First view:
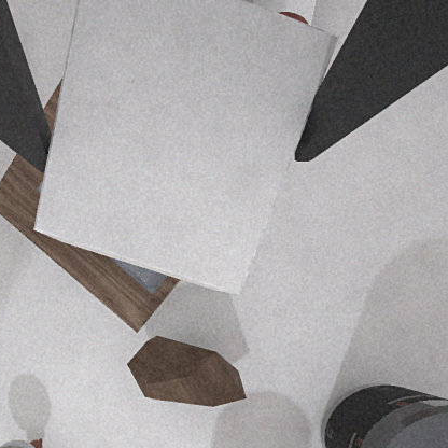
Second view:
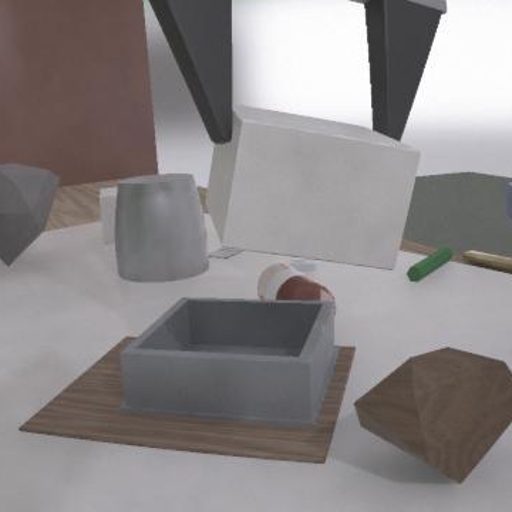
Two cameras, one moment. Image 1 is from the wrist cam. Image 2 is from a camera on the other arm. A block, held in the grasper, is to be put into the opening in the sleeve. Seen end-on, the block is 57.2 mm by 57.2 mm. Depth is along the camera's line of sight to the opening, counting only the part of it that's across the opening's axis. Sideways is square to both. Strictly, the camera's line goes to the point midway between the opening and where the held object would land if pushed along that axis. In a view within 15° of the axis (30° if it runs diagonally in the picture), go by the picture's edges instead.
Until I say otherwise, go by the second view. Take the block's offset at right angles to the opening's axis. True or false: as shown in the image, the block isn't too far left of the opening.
True

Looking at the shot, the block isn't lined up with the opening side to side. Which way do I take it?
Left

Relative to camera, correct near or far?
Far

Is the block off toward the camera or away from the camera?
toward the camera

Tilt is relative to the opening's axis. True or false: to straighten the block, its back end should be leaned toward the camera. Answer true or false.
false

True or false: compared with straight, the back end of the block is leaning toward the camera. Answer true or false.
true

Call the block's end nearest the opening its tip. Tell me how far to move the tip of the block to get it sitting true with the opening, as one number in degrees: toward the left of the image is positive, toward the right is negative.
-13°
